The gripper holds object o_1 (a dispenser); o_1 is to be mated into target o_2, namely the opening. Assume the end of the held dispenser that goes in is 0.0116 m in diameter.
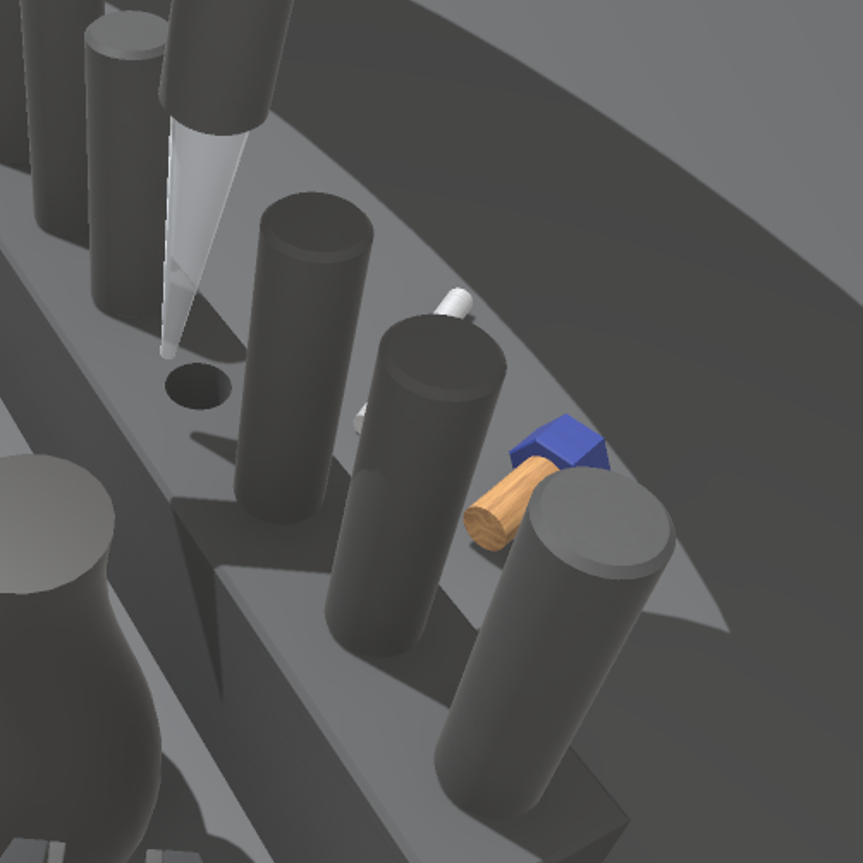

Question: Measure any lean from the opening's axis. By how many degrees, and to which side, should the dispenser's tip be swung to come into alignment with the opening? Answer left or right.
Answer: 6 degrees, right
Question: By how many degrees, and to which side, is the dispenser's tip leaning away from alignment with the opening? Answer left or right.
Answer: 6 degrees, left
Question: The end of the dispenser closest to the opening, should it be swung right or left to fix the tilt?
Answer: It should be swung right.
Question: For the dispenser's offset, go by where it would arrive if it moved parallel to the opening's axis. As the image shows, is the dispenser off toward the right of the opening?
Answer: No
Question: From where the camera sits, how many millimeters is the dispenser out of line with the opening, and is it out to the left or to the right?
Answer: 5.6 mm, to the left
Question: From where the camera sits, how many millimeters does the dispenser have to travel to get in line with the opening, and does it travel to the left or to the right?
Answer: 5.6 mm, to the right
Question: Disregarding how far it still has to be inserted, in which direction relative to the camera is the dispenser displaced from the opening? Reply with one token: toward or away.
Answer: toward
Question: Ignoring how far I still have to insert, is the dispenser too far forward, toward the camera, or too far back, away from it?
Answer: It's too far forward.
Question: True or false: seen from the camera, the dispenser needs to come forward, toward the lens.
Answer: False
